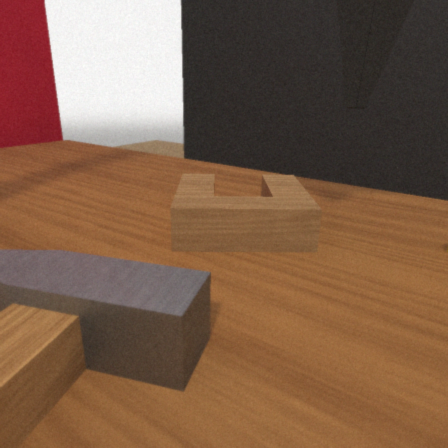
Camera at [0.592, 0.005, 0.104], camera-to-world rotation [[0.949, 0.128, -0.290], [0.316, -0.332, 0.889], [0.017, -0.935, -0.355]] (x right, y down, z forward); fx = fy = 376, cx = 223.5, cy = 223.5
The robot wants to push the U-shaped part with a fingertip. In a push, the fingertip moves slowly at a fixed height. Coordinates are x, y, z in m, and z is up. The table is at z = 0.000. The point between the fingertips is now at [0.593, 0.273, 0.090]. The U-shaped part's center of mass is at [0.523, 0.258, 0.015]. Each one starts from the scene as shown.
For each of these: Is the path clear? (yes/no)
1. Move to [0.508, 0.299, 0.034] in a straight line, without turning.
yes
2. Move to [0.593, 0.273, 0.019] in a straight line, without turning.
yes
